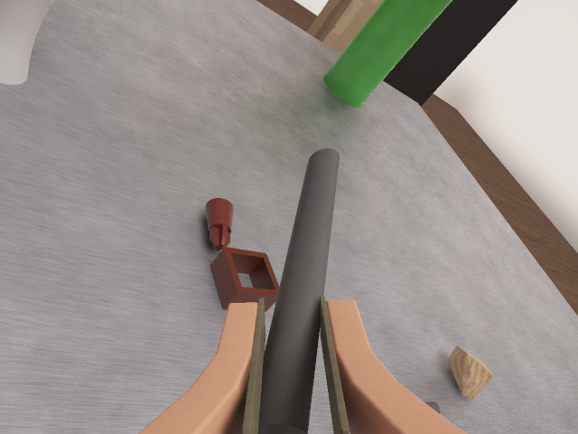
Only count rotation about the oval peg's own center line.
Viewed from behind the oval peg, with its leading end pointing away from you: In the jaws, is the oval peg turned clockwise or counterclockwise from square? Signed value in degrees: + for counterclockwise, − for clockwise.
31
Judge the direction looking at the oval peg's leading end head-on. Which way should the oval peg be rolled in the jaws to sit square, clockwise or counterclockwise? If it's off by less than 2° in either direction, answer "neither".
Counterclockwise
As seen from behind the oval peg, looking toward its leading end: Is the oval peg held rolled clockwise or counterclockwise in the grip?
Counterclockwise
